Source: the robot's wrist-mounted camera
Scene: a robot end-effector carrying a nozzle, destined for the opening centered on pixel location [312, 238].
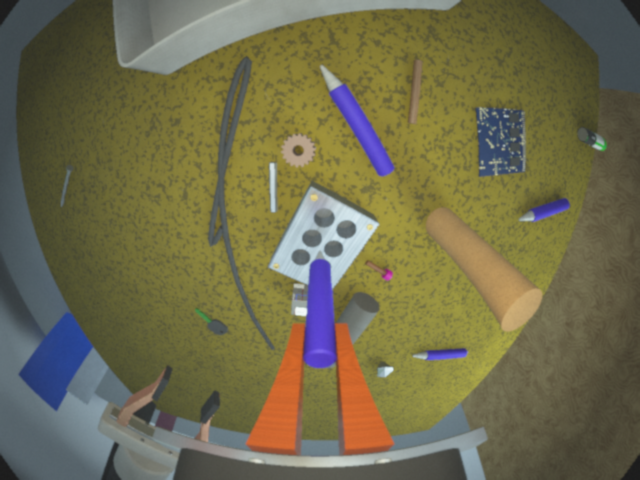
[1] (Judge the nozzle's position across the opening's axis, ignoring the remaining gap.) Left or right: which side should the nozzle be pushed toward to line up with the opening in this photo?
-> left

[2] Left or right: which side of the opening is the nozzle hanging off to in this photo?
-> right

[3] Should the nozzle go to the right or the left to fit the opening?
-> It should go to the left.

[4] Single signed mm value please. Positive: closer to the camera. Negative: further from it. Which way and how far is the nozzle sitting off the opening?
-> -5.3
